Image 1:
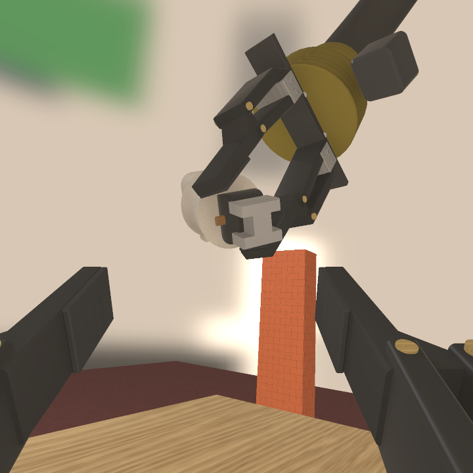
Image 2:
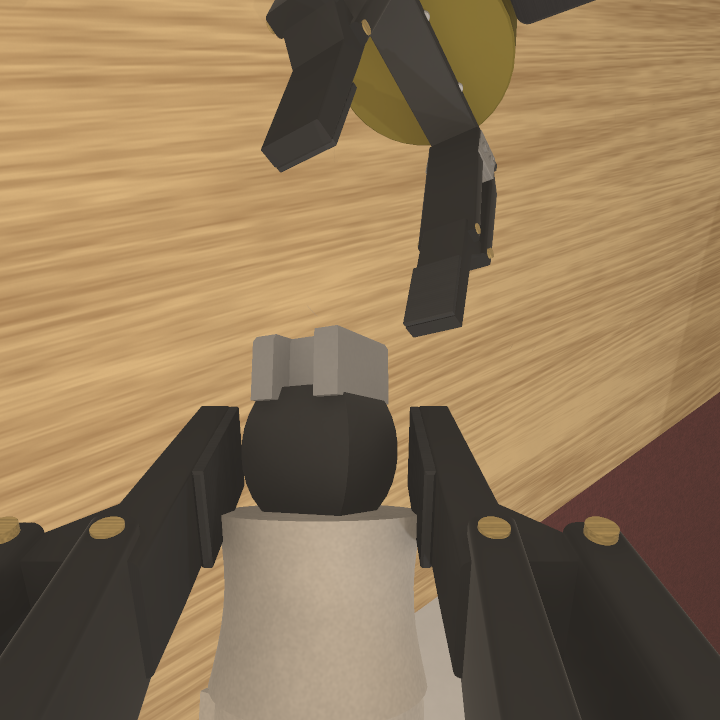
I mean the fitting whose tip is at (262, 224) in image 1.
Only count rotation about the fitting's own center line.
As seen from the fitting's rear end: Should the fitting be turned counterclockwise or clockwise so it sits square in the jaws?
Clockwise
